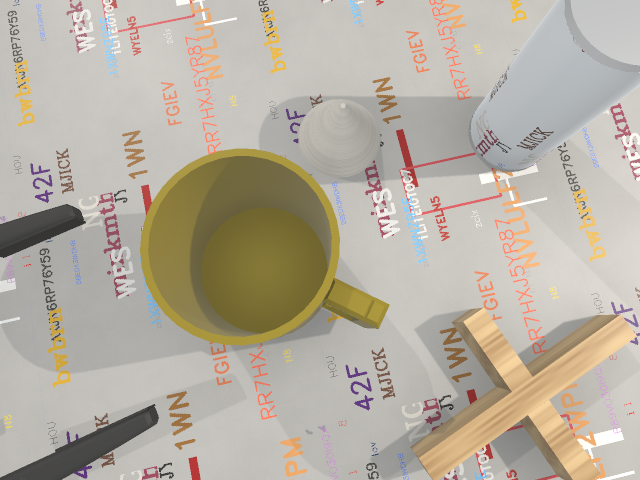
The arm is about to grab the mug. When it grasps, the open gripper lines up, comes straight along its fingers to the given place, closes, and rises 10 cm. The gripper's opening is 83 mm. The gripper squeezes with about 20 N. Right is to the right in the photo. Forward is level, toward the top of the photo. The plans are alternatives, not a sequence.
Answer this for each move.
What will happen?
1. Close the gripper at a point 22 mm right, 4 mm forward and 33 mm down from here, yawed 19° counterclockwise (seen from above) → It slips out as the fingers close.
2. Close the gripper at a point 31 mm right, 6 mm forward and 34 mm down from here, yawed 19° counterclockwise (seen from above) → It slips out as the fingers close.
